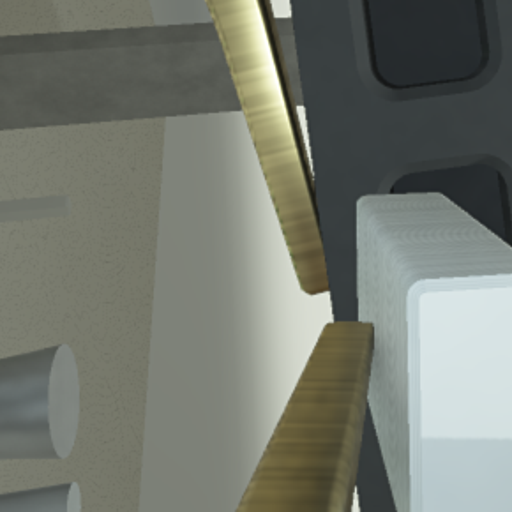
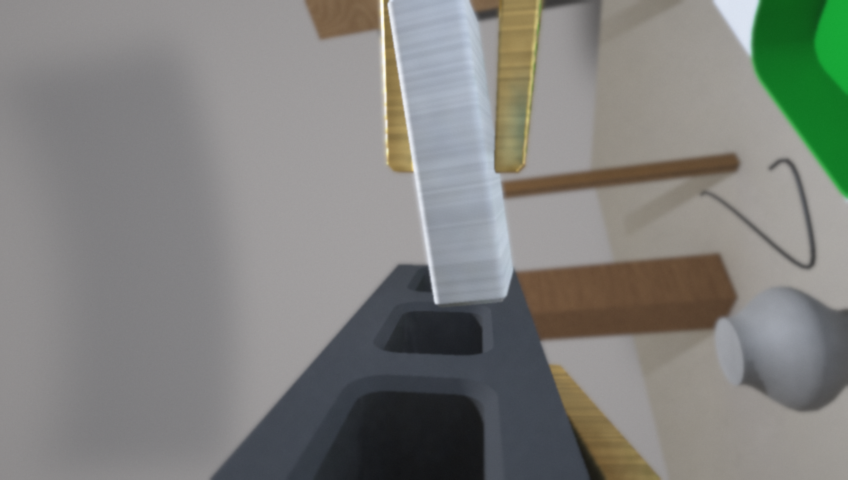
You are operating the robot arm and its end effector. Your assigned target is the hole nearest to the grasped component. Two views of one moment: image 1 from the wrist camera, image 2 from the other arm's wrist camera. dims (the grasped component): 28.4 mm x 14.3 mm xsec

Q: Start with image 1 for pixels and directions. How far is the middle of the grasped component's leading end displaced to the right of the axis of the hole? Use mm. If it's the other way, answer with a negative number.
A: -9.2

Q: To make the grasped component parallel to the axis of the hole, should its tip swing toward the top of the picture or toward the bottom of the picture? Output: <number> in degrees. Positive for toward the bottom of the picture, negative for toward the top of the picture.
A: -0.7

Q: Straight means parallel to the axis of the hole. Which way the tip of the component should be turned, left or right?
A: It should be turned to the right.

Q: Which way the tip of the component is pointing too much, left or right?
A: It points too much to the left.

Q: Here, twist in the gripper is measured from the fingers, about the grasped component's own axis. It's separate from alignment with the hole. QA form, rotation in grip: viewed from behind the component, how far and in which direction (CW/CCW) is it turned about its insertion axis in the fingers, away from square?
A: 2.4° CCW

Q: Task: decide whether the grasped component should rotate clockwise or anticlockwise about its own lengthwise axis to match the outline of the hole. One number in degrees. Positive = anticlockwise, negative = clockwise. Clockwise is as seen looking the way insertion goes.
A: 6.6

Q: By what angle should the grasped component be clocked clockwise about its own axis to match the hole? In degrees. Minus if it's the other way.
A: -6.6

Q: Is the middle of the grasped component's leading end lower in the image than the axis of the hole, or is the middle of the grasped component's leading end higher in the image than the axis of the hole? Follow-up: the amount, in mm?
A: higher, 0.4 mm
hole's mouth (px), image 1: x=457, y=270
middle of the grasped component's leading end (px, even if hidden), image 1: x=402, y=281
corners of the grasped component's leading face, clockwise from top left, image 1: x=361, y=201, x=438, y=197, x=441, y=361, x=364, y=367
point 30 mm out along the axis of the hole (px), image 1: x=465, y=322
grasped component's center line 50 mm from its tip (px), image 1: x=465, y=392
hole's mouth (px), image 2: x=437, y=323
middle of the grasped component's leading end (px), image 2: x=478, y=288
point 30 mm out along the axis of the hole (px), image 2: x=438, y=192
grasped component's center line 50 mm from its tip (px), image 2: x=444, y=58
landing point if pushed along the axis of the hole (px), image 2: x=477, y=327
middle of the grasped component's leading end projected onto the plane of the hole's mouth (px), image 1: x=403, y=268

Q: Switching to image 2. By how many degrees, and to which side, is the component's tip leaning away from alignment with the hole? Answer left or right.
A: 9.2 degrees, right

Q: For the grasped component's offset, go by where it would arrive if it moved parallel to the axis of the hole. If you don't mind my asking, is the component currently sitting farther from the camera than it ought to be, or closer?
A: closer

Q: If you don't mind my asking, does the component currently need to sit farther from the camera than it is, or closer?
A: farther

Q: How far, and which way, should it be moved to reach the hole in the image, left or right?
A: 9.0 mm left

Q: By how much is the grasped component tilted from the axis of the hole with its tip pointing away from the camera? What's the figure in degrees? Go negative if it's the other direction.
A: -0.9
